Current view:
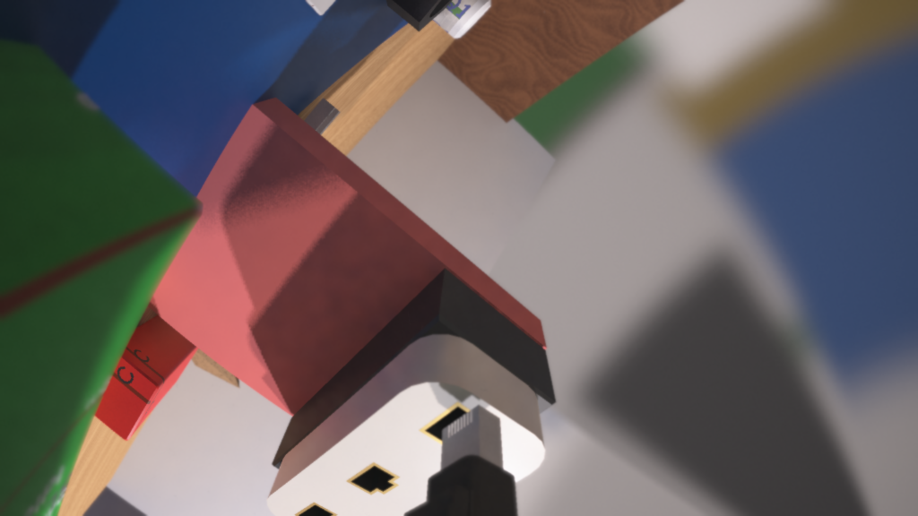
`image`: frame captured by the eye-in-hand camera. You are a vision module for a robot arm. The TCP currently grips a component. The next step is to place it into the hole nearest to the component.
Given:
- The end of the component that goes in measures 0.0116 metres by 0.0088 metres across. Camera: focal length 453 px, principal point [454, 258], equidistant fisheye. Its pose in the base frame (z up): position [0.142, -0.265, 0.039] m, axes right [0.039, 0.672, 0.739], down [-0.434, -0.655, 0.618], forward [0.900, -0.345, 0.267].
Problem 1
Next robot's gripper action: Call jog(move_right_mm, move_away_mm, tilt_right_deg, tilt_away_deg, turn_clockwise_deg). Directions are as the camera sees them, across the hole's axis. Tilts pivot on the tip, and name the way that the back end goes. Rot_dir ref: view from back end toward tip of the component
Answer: jog(-4.4, 5.8, -1, -2, 0)
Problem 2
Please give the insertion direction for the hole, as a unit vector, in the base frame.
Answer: [1.00, 0.00, 0.00]
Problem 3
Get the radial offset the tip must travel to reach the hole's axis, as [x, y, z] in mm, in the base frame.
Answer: [0.0, -7.3, 0.5]
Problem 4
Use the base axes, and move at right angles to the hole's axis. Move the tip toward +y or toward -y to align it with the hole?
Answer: -y
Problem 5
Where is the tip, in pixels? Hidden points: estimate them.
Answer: [471, 423]
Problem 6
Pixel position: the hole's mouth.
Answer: [451, 425]
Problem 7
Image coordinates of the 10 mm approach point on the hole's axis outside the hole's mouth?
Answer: [449, 457]
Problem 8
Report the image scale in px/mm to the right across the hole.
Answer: 4.2
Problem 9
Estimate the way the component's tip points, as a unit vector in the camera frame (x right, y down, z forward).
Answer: [0.02, -0.47, 0.88]
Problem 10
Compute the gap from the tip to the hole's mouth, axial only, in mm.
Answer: 4.5 mm
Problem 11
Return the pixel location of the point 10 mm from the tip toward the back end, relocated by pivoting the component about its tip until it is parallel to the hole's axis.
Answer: [470, 457]
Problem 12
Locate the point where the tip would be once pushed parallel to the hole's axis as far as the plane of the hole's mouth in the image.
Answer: [471, 409]
